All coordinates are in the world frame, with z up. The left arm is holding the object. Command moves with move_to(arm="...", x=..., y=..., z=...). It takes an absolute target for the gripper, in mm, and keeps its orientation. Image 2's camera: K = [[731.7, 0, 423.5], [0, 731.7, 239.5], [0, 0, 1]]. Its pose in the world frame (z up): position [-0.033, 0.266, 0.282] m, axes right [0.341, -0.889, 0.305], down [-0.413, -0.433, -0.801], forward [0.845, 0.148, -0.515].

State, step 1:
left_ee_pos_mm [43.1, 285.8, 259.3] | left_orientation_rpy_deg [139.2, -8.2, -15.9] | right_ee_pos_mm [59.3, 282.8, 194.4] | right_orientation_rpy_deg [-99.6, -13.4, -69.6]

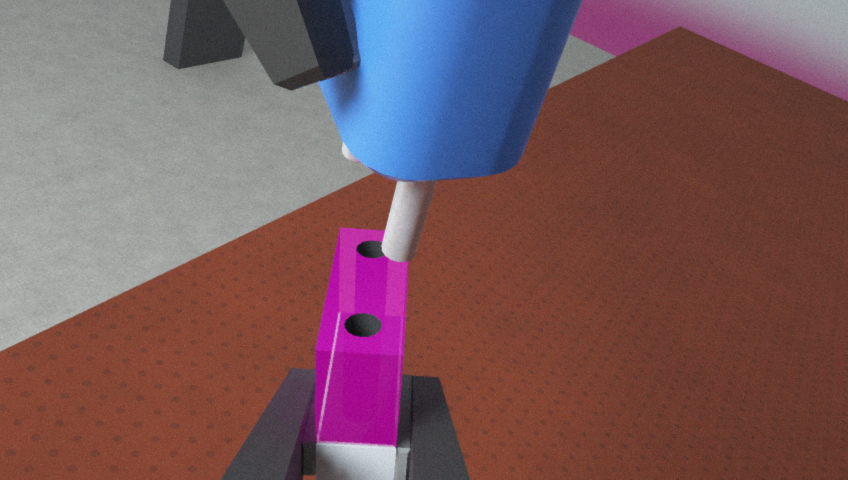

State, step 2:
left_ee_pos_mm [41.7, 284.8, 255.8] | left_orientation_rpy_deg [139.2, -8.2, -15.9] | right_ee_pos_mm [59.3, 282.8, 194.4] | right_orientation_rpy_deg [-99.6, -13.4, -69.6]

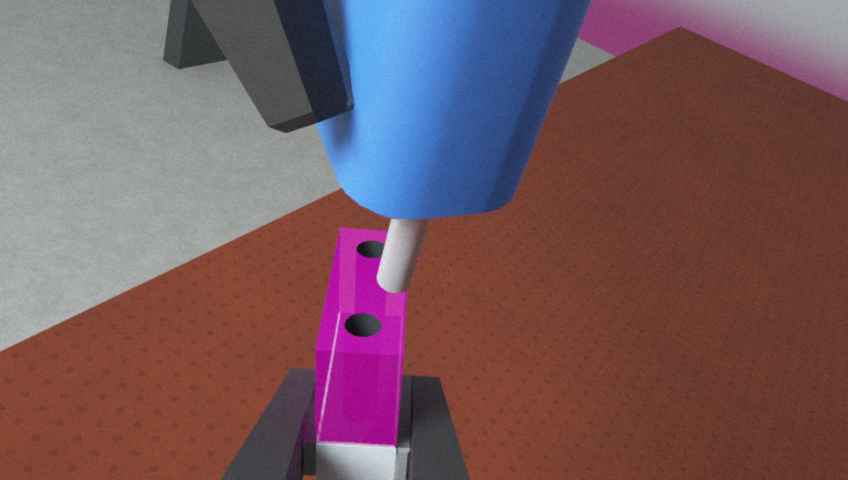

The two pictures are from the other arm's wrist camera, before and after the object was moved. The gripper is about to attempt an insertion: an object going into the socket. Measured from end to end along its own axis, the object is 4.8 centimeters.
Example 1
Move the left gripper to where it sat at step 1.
move_to(arm="left", x=43.1, y=285.8, z=259.3)
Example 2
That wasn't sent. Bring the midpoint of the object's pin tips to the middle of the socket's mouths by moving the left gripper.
move_to(arm="left", x=47.4, y=284.2, z=243.2)
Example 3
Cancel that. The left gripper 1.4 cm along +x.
move_to(arm="left", x=55.7, y=284.8, z=255.8)
